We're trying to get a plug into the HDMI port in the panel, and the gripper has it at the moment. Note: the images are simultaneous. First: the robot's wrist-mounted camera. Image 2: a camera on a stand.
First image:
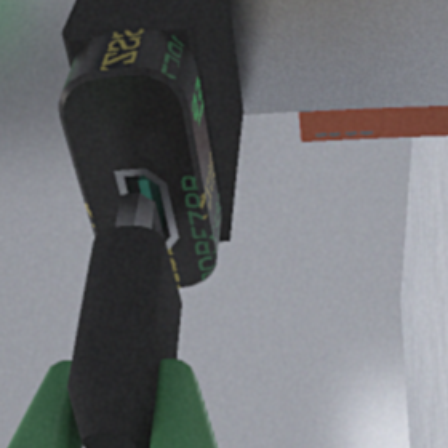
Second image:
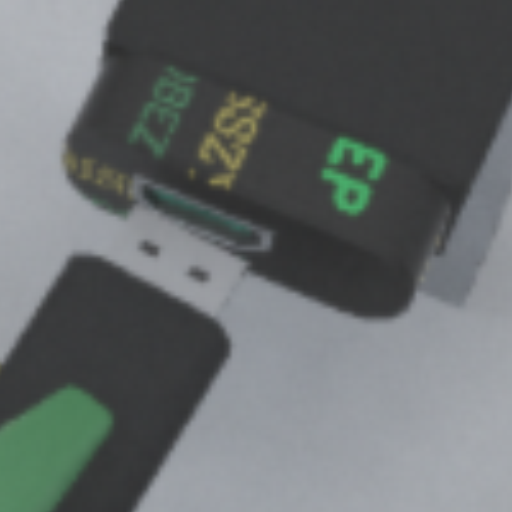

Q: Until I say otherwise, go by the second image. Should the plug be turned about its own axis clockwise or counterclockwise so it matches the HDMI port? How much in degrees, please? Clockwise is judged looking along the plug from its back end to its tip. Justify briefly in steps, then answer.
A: Across its tip, its midline runs from [135, 210] to [246, 270]
Matched to the HDMI port, that would run from [135, 211] to [246, 270]
So it's rolled about 1° clockwise
Answer: counterclockwise, 1°
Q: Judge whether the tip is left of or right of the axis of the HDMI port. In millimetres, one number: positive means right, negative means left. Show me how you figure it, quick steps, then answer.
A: Tip at [190, 240], HDMI port at [200, 218]
Gap along the axis ≈ 3.0 mm
Pushed straight in, it lands at [201, 218]
Its miss has a component of 0.9 px right
Scale that way ≈ 9.05 px/mm
Offset = 0.9 / 9.05 = 0.1 mm
Answer: 0.1
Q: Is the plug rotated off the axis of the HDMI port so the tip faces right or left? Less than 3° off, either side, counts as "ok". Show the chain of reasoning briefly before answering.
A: Tip at [190, 240]
20 mm back along its center line: [102, 382]
If it were straight, that would be at [117, 390]
The difference has a component of 17.3 px left
At about 9.22 px/mm, that's 17.3 / 9.22 = 1.9 mm
Its back end leans asin(1.9 / 20) = 5° that way, so its tip points right
Answer: right
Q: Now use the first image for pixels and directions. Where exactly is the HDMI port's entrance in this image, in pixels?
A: [149, 212]
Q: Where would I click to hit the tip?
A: [146, 225]
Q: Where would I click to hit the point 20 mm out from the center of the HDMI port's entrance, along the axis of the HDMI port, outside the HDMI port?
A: [131, 310]
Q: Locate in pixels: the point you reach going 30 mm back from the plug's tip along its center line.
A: [122, 398]
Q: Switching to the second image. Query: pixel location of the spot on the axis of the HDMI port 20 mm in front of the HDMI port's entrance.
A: [128, 366]
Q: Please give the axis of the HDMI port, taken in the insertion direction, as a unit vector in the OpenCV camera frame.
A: [0.42, -0.83, 0.37]
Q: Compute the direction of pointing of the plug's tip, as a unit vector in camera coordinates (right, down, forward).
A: [0.50, -0.79, 0.36]
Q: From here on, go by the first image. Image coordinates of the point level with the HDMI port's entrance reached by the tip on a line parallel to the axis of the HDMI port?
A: [148, 212]
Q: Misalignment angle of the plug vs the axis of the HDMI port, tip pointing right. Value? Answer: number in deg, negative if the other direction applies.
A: -2
